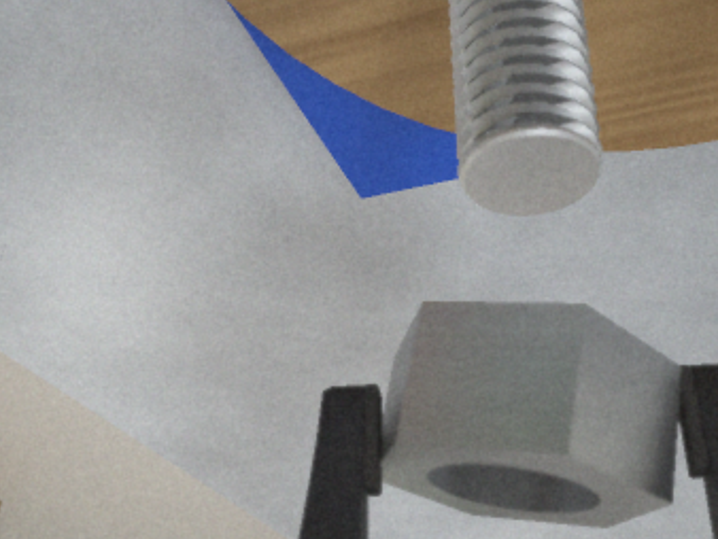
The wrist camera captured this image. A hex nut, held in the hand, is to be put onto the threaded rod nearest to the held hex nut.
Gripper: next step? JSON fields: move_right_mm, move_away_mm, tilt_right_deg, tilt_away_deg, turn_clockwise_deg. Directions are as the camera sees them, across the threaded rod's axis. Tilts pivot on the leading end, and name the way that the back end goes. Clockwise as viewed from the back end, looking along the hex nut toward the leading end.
{"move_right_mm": 2.6, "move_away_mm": -2.6, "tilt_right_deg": 11, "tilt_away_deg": 0, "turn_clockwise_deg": 0}
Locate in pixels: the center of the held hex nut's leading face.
(530, 359)
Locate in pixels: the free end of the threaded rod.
(531, 178)
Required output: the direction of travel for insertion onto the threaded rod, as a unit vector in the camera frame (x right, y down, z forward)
[-0.04, -0.92, 0.38]
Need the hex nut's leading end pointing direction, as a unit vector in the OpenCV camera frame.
[0.16, -0.92, 0.35]
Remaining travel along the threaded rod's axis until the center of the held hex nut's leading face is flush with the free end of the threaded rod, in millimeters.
30.8 mm
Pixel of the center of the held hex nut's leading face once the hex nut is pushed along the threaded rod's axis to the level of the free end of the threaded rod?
(516, 189)
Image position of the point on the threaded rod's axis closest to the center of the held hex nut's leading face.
(546, 351)
